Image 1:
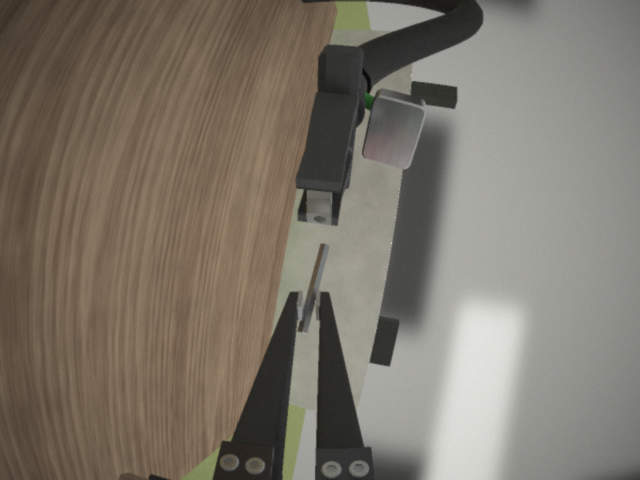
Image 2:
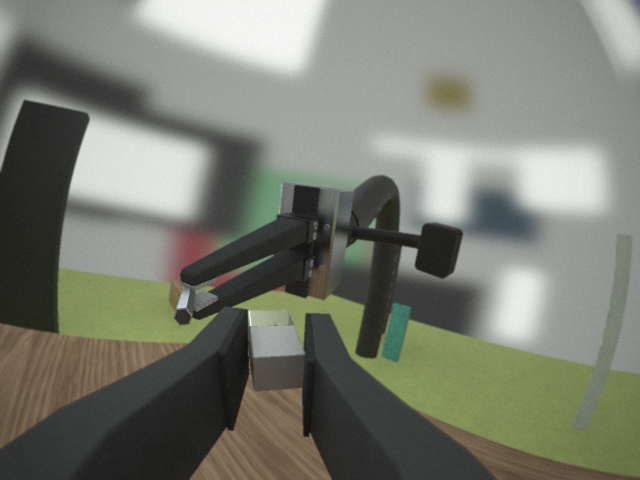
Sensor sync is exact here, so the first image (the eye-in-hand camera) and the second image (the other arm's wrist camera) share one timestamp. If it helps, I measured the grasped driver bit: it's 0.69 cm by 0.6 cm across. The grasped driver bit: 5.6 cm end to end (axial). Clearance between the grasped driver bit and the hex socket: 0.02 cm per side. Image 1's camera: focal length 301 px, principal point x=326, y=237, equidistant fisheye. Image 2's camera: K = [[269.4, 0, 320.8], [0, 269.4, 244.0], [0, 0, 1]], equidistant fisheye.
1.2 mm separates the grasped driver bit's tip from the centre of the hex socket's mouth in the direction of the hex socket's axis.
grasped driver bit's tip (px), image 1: x=324, y=245
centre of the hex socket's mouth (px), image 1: x=319, y=219
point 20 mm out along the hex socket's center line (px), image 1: x=318, y=253
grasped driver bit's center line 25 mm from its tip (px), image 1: x=314, y=283
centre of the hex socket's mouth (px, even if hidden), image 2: x=267, y=326
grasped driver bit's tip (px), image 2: x=182, y=316
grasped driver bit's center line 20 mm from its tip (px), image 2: x=186, y=302
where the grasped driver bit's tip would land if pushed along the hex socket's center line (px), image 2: x=182, y=318
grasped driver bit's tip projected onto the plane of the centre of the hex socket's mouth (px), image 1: x=324, y=243
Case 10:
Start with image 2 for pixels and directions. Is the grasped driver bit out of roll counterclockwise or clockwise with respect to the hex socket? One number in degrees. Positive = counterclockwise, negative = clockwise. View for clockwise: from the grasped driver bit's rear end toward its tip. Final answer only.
-6.2
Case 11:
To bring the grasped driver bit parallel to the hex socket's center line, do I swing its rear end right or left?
right
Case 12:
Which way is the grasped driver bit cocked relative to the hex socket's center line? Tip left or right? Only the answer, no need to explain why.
right
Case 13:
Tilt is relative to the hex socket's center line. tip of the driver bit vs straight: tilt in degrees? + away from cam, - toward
-14.2°
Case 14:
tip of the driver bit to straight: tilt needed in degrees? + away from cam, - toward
+14.2°
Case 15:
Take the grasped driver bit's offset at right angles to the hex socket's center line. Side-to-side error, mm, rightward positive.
-29.3 mm
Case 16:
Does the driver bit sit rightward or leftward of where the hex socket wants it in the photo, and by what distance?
Leftward, 29.3 mm
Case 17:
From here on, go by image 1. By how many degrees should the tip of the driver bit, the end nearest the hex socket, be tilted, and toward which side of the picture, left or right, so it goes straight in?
13.7° to the left
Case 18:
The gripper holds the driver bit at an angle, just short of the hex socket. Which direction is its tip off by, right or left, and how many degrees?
Right, 13.7 degrees
